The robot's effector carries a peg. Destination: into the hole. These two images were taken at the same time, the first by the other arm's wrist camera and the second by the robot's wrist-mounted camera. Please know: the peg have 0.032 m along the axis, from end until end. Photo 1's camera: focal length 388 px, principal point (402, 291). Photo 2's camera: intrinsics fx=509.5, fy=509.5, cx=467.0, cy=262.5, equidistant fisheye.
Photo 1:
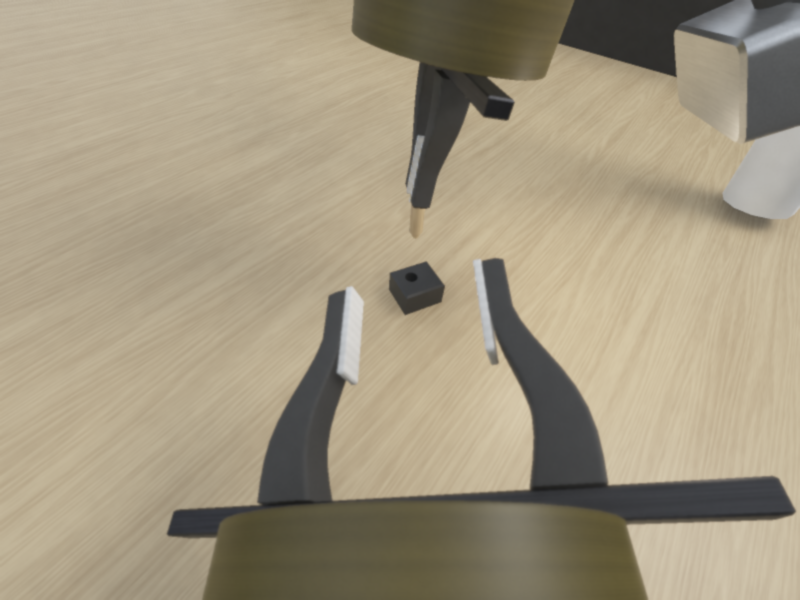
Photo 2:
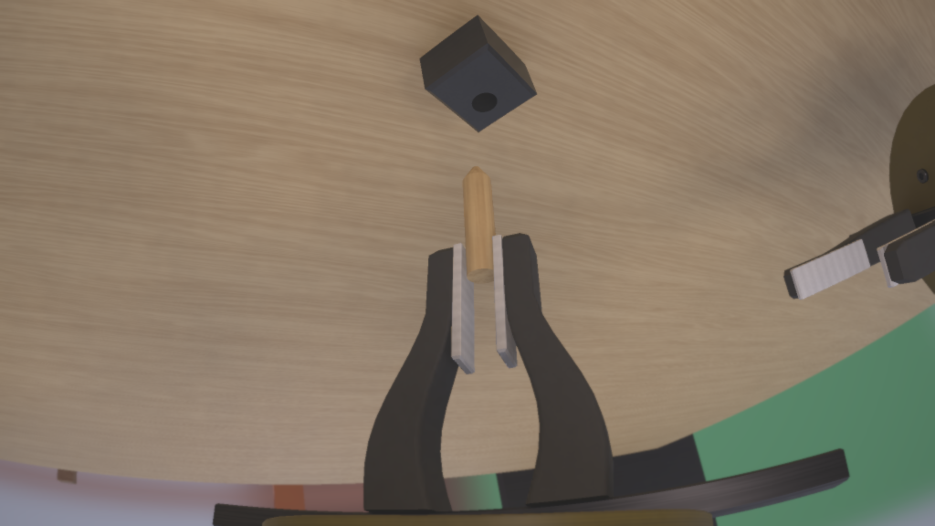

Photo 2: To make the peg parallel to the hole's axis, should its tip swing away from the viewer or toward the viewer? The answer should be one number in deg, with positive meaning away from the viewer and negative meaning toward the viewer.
1

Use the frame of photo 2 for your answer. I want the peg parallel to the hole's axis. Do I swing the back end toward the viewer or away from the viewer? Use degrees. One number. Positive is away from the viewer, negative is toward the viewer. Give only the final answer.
-1

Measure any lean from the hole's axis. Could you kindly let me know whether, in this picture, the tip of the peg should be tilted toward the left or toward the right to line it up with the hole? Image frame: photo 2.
The tip should be tilted toward the left.

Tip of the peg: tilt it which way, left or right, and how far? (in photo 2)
7° to the left

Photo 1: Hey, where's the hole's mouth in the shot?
(411, 277)

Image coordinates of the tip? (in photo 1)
(415, 237)

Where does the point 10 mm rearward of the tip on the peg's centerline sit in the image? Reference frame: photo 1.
(416, 222)

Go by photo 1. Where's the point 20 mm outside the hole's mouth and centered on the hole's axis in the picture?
(414, 252)

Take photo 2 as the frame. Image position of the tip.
(475, 168)

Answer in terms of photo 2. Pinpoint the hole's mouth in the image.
(484, 102)

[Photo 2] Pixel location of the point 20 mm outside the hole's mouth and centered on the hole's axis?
(498, 149)

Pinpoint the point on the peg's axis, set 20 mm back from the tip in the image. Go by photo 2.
(480, 231)

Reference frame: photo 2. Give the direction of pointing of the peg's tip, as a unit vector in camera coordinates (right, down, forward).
[-0.04, -0.87, 0.49]

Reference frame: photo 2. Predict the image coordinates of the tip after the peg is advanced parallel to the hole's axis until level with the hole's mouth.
(461, 107)

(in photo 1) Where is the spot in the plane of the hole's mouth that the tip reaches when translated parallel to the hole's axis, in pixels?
(411, 268)
